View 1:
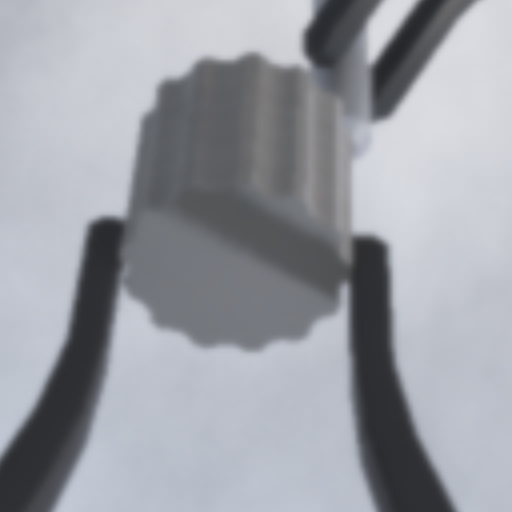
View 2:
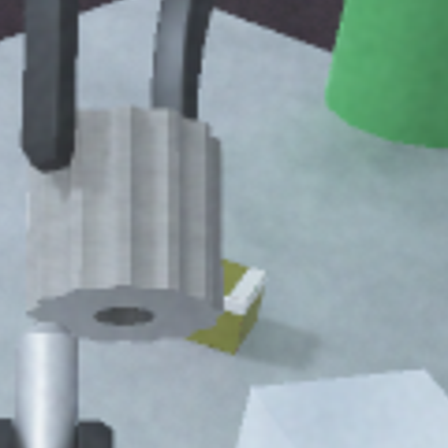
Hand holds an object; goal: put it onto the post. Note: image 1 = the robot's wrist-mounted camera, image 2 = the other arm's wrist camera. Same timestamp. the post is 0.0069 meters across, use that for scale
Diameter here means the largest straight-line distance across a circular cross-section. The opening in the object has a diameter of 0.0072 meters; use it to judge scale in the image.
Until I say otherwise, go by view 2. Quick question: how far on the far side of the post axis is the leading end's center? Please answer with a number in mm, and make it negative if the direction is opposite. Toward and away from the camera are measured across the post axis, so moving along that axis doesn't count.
7.0
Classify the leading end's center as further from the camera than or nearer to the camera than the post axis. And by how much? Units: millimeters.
7.0 mm further
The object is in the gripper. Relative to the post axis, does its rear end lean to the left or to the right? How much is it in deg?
1° left
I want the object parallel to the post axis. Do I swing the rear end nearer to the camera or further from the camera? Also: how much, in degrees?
1° nearer
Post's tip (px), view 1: [340, 149]
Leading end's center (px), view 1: [245, 139]
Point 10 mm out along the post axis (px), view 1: [341, 207]
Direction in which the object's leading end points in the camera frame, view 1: [0.05, -0.70, 0.71]
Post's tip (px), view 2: [47, 326]
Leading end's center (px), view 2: [124, 316]
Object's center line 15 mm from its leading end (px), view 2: [124, 194]
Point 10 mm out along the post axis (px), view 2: [49, 240]
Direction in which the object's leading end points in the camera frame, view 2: [-0.01, 0.99, -0.17]
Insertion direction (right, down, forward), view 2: [-0.02, 0.99, -0.16]
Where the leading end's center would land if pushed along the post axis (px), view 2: [123, 345]
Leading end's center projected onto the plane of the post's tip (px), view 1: [246, 120]
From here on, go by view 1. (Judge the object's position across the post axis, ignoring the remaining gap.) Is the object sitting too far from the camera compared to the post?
No
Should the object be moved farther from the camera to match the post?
Yes
